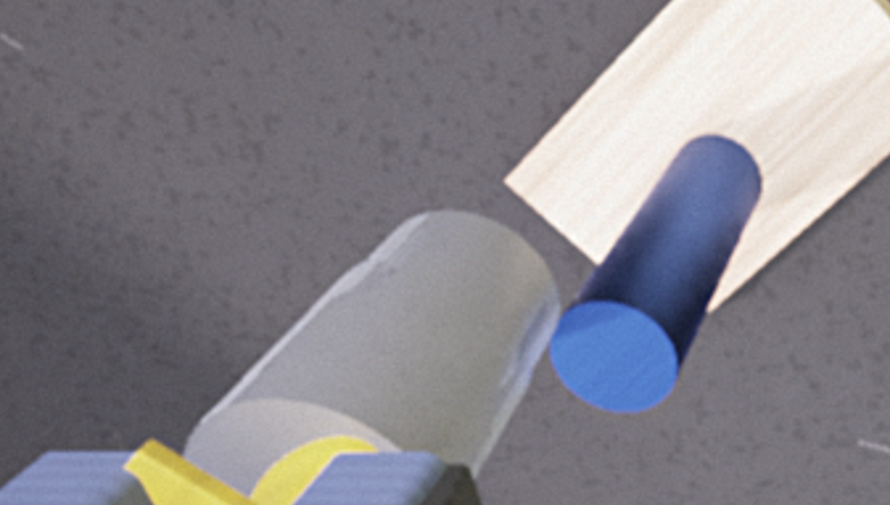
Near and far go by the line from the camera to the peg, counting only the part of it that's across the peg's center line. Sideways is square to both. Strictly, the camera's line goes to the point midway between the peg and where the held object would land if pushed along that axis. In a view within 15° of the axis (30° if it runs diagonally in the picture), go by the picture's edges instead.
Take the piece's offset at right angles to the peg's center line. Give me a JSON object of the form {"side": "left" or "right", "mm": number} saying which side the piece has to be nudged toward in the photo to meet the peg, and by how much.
{"side": "right", "mm": 18.2}
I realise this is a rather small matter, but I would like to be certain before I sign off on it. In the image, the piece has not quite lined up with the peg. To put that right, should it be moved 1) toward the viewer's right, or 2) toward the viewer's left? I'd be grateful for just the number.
1
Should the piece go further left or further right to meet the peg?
right
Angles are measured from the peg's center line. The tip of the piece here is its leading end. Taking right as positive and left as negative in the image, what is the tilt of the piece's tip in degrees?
-2°
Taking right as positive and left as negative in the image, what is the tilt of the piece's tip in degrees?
-2°
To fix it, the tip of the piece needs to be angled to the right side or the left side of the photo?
It needs to be angled to the right side.
